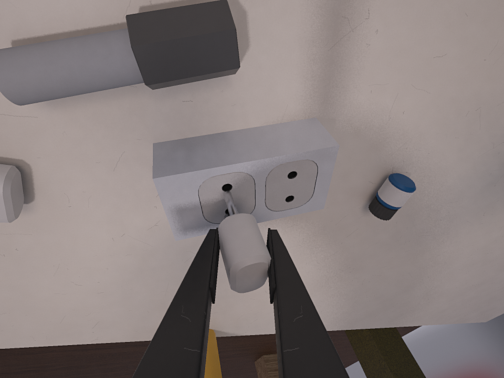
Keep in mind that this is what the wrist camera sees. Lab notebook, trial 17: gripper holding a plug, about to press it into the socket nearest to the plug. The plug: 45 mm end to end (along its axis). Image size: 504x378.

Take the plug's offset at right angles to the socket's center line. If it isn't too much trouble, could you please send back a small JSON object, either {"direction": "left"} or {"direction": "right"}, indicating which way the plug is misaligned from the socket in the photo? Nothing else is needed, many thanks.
{"direction": "left"}
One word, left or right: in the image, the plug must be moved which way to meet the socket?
right
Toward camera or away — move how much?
2.8 mm toward the camera.
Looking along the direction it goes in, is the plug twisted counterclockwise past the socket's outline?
No.
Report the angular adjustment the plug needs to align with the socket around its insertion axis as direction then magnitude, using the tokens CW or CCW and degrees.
CCW 3
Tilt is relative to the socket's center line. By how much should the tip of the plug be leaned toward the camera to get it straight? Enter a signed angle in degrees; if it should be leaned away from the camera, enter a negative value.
-3°
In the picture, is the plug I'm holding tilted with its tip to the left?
Yes
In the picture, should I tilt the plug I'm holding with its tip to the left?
No
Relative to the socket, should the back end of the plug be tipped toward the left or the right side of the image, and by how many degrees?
Toward the left side, 3 degrees
